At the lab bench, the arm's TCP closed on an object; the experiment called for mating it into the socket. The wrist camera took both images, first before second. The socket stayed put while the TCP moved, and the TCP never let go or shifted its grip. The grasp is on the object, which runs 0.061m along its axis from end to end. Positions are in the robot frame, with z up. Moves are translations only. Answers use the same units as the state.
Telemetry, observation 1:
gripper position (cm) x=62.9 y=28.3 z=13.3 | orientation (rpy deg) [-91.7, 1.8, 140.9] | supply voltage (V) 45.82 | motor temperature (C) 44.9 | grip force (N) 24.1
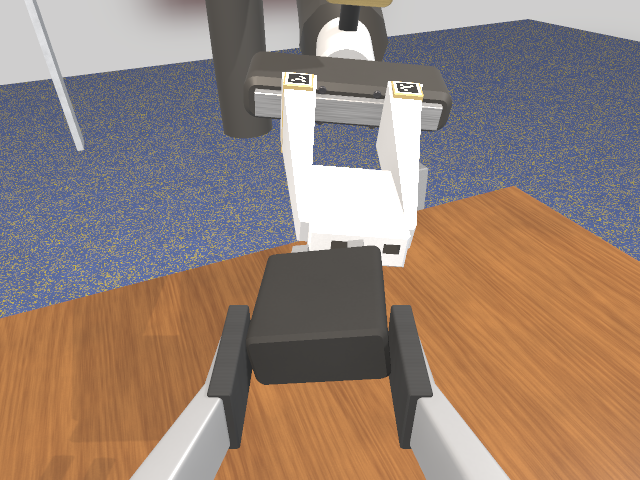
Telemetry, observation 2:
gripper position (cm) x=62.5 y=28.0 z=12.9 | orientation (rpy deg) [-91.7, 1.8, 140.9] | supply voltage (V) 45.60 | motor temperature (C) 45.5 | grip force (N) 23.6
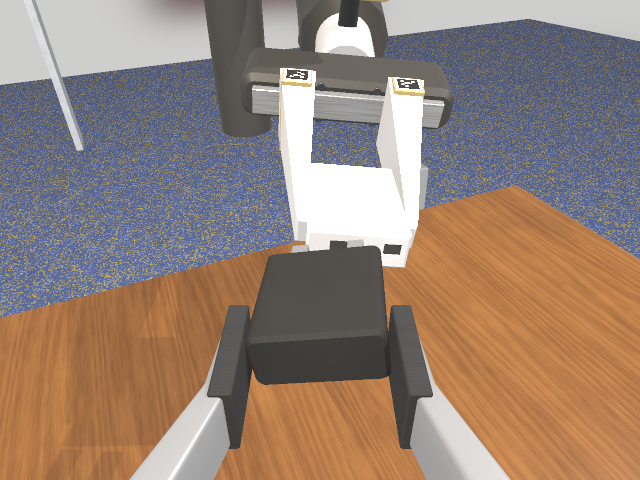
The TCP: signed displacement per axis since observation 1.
x=-0.4 y=-0.3 z=-0.4
